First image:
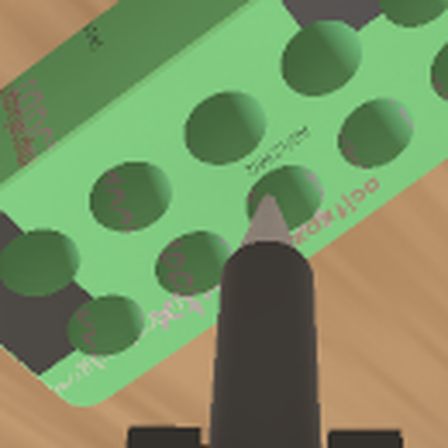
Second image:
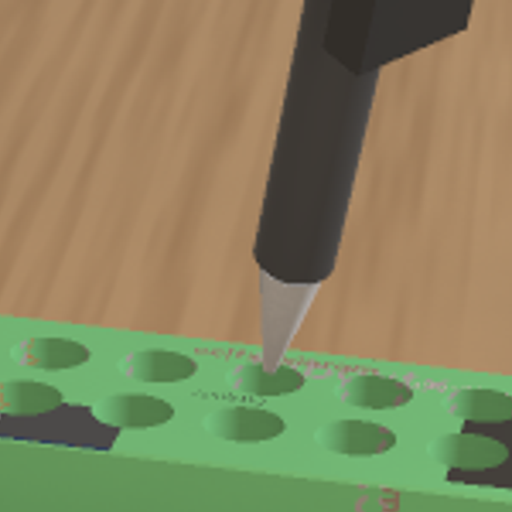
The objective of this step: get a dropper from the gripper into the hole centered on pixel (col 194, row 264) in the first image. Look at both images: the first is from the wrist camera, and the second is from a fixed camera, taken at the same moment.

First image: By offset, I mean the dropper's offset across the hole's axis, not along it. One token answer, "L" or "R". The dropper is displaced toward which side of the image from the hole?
R

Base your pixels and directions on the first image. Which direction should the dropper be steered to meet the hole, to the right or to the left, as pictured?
It should be steered to the left.

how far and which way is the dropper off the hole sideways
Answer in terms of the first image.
10.7 mm right

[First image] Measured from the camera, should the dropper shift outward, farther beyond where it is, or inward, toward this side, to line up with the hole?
Outward

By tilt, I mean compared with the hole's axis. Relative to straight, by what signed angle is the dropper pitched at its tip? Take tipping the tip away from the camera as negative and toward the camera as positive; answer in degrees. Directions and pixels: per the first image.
-13°

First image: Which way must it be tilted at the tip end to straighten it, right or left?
left

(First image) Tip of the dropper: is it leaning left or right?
Right.

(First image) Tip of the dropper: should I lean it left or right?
Left.
